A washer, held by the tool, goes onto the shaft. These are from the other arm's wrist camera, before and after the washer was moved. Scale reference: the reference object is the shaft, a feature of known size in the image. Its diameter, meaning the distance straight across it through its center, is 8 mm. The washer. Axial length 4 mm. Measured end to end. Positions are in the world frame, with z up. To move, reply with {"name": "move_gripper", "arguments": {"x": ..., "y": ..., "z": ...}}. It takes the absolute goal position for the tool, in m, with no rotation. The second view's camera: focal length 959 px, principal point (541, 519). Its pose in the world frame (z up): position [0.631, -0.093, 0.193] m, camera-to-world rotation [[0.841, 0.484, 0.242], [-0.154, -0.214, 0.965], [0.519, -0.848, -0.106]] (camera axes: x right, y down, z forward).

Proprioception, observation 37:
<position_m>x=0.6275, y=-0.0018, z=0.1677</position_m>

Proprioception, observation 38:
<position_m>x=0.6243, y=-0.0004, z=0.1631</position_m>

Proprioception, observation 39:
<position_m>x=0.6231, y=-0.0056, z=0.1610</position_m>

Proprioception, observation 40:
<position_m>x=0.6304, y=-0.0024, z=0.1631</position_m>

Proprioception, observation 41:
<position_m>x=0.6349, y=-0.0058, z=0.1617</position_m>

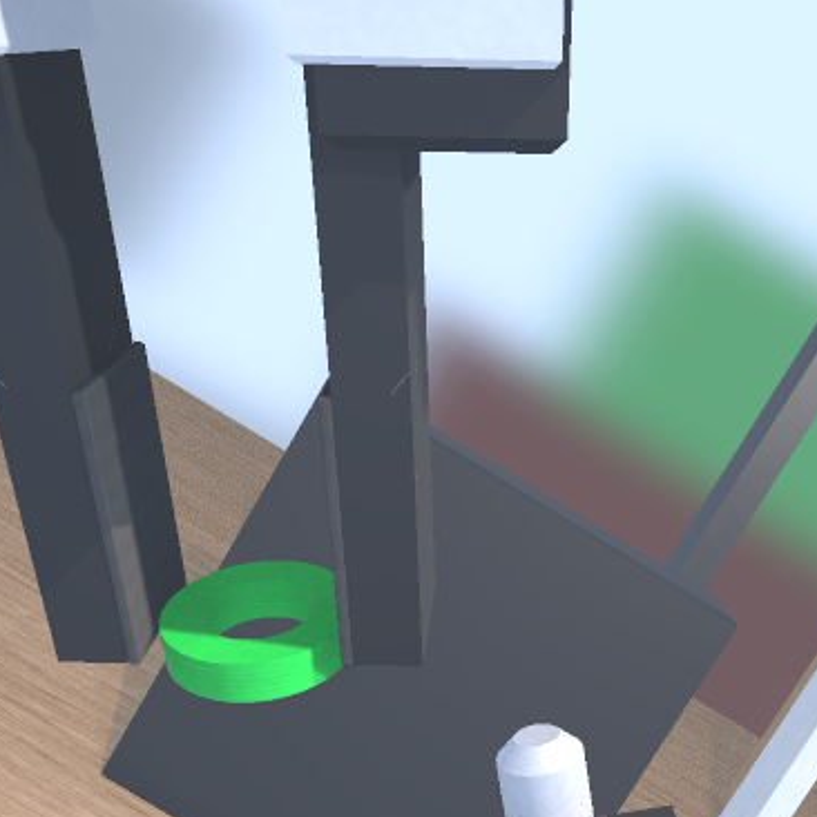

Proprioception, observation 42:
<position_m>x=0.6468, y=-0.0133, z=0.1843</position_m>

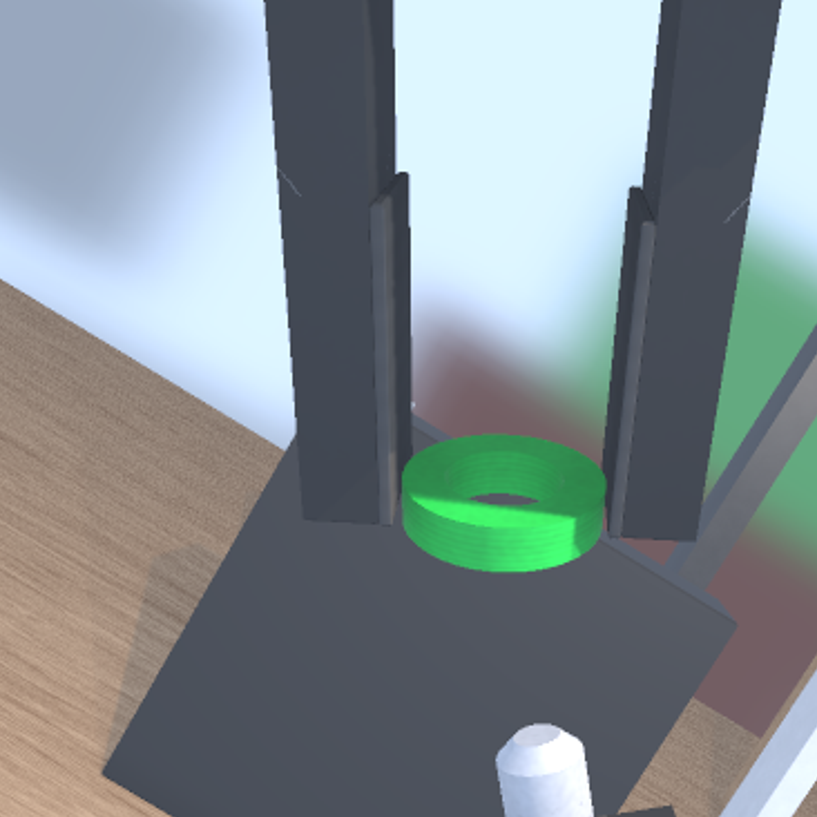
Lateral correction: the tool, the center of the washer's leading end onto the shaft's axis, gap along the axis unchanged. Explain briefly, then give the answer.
Now at x=0.6468, y=-0.0133, z=0.1843
Move by x=-0.0002, y=-0.0017, z=-0.0001
x: 0.6468 - 0.0002 = 0.6466
y: -0.0133 - 0.0017 = -0.0150
z: 0.1843 - 0.0001 = 0.1842
Answer: {"name": "move_gripper", "arguments": {"x": 0.6466, "y": -0.0150, "z": 0.1842}}

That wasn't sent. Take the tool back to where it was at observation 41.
{"name": "move_gripper", "arguments": {"x": 0.6349, "y": -0.0058, "z": 0.1617}}

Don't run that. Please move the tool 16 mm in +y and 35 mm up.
{"name": "move_gripper", "arguments": {"x": 0.6468, "y": 0.0027, "z": 0.2193}}
